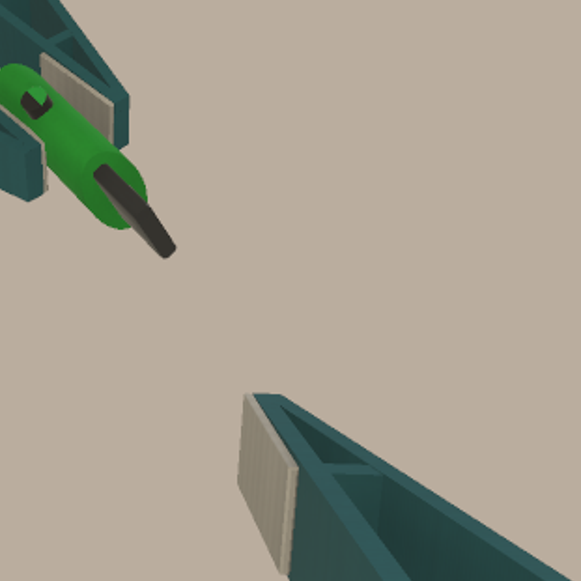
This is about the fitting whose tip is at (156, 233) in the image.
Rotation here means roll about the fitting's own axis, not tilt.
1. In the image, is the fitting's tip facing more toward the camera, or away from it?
Toward
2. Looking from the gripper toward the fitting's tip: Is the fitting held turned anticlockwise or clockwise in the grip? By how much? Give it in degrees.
Clockwise, 25°
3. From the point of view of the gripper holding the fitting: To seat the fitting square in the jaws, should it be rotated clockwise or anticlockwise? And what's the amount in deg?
Anticlockwise, 25°
